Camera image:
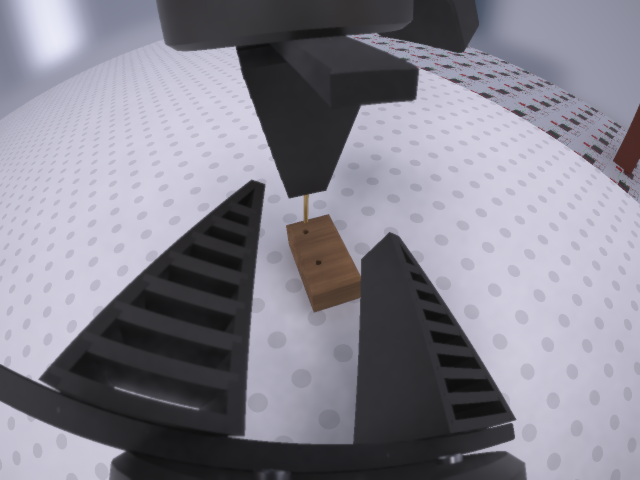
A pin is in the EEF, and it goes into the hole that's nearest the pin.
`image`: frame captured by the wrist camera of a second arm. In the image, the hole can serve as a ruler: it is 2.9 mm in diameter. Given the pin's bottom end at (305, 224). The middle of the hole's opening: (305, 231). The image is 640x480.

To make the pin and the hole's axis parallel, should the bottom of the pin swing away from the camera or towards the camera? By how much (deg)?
9.4° towards
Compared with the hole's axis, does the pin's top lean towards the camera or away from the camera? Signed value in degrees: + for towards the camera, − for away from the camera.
9.4
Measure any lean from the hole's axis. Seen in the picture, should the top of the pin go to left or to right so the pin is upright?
left
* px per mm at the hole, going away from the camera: 1.4
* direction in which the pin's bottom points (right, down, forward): [-0.05, 0.53, 0.85]
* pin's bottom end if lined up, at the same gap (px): (304, 224)
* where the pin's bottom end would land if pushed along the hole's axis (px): (306, 231)
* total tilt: 9.9°
